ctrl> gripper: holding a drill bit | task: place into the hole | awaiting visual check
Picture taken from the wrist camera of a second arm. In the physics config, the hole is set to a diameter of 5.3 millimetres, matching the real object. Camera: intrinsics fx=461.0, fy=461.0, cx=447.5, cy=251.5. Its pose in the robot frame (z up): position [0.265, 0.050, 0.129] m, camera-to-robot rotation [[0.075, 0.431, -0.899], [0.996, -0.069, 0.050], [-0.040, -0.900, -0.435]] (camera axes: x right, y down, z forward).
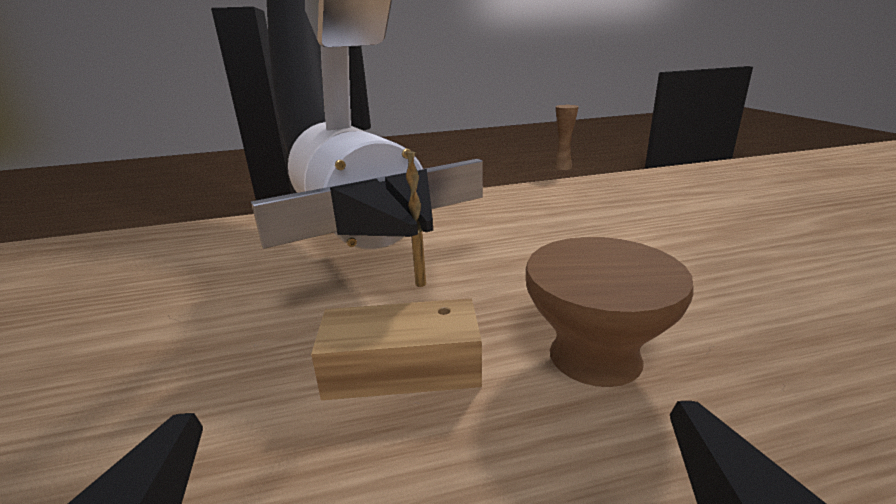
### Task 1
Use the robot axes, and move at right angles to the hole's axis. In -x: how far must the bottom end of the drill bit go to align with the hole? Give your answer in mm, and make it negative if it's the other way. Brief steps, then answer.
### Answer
Move right ≈ 9.3 mm, along [0.01, 1.00, 0.00]
Move away from the camera ≈ -18.8 mm, along [-1.00, 0.01, 0.00]
x: 9.3 × 0.01 + -18.8 × -1.0 = 18.9 mm
So: -18.9
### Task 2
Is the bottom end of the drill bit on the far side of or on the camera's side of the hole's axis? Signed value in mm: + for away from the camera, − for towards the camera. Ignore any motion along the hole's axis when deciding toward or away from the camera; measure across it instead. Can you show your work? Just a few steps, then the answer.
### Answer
Leading end at [420, 285], hole at [443, 310]
Gap along the axis ≈ 2.4 mm
Pushed straight in, it lands at [421, 289]
Its miss has a component of 22.6 px away from the camera
Scale that way ≈ 1.2 px/mm
Offset = 22.6 / 1.2 = 18.8 mm
So: 18.8
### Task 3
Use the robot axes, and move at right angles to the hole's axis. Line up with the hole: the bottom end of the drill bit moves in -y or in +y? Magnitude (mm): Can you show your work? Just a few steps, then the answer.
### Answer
Move right ≈ 9.3 mm, along [0.01, 1.00, 0.00]
Move away from the camera ≈ -18.8 mm, along [-1.00, 0.01, 0.00]
y: 9.3 × 1.0 + -18.8 × 0.01 = 9.1 mm
So: 9.1 mm +y
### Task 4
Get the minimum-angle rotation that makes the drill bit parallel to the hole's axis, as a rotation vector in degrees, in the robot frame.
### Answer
[0, 1, 0]
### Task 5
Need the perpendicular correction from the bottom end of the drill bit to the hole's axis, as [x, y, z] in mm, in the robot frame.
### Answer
[18.9, 9.1, 0.0]
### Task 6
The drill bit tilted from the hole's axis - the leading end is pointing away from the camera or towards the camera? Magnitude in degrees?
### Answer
1° towards
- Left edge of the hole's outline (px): [437, 311]
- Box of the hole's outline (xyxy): [437, 307, 450, 314]
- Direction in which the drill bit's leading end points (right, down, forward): [0.05, 0.91, 0.42]
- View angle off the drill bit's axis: 61°
